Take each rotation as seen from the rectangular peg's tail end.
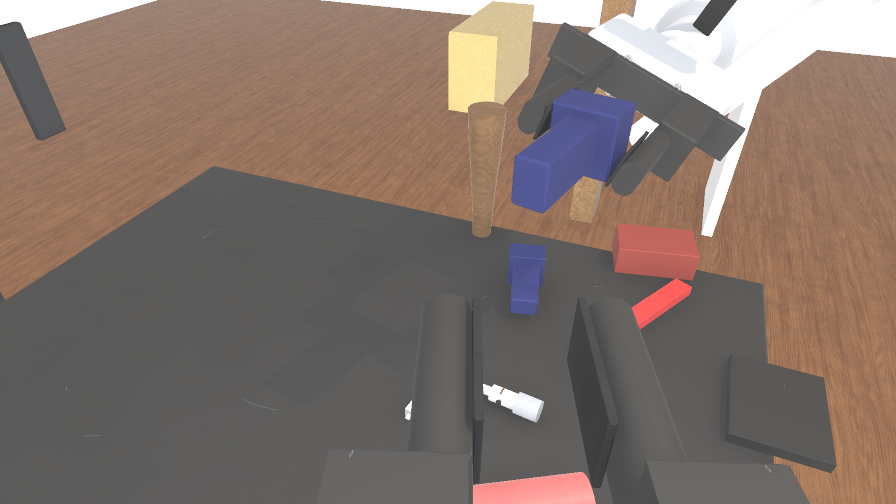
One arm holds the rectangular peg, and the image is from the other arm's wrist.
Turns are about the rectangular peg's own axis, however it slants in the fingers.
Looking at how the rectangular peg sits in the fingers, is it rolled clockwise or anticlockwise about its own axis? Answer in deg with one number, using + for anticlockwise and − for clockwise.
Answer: -20

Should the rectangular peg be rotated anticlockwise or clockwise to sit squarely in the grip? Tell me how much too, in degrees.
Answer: anticlockwise, 20 deg
